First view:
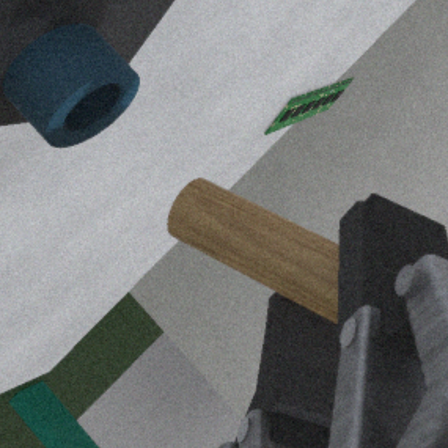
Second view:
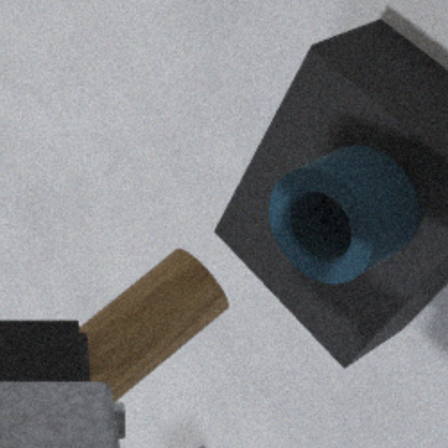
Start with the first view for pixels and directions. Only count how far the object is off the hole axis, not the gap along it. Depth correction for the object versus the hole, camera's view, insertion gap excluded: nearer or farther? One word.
nearer

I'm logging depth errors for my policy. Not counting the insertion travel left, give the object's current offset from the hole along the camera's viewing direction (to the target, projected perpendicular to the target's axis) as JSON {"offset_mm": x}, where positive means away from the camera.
{"offset_mm": 1.5}

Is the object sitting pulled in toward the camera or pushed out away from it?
Pushed out away from the camera, 1.5 mm.

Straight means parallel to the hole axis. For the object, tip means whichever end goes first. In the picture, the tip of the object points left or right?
left

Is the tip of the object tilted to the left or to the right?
The tip is tilted to the left.

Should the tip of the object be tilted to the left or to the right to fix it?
The tip should be tilted to the right.

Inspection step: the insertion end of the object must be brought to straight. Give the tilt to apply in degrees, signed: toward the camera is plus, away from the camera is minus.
16°
